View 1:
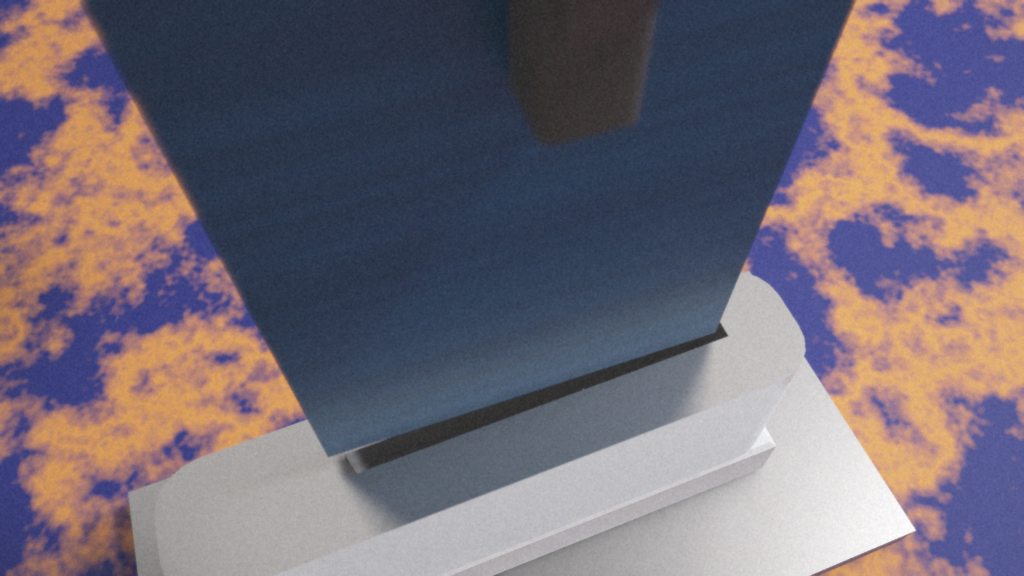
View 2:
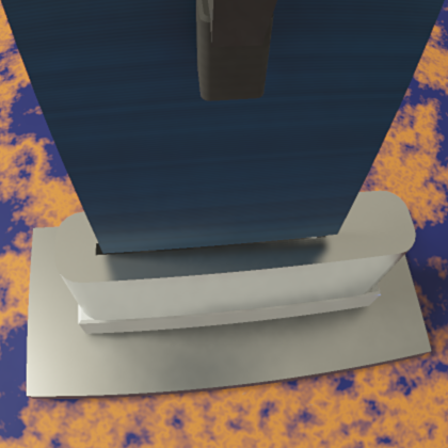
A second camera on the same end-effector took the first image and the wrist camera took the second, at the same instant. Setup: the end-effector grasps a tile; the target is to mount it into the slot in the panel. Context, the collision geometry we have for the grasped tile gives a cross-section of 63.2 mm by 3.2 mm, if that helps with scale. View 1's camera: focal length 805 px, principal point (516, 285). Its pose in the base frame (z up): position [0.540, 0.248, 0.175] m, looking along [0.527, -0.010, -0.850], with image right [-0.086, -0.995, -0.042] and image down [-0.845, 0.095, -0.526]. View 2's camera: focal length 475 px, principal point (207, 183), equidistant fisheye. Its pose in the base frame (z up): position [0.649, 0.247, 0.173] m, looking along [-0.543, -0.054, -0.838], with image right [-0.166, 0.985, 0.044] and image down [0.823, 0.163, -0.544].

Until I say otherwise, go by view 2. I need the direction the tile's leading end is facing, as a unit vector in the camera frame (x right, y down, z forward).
[0.00, 0.54, 0.84]
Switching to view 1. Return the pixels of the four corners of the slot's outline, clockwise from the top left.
(344, 454), (717, 318), (728, 336), (350, 475)
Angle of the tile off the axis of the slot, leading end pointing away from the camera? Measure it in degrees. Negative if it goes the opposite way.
-0.9
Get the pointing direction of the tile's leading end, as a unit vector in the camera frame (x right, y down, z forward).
[0.00, 0.54, 0.84]
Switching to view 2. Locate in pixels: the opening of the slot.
(212, 241)
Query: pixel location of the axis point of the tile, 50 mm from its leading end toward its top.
(228, 114)
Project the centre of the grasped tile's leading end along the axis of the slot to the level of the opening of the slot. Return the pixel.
(220, 244)
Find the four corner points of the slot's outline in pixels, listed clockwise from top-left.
(95, 243), (323, 225), (325, 237), (95, 255)
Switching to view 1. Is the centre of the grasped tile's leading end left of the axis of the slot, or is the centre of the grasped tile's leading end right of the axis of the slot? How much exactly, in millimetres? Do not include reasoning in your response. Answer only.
Left, 2.3 mm
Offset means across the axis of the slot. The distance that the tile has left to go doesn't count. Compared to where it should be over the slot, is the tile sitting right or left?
left
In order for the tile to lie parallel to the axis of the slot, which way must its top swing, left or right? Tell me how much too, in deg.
Left, 2.4°
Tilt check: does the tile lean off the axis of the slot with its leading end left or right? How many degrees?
Left, 2.4°
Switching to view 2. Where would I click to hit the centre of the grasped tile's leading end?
(221, 239)
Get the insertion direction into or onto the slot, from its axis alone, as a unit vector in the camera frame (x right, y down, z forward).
[-0.04, 0.54, 0.84]
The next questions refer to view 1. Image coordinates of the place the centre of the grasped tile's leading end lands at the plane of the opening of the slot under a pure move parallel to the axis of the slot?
(527, 391)
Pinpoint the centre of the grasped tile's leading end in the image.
(527, 383)
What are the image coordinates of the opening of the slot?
(542, 393)
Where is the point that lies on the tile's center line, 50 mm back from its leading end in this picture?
(532, 171)
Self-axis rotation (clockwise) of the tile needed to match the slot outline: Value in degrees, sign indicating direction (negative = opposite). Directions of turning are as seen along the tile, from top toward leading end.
-1.2
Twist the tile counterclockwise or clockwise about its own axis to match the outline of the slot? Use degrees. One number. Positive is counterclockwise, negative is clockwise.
1.2
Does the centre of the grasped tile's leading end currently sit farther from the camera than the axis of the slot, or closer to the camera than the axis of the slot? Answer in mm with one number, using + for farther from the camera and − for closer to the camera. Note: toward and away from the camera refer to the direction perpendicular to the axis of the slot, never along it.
0.5
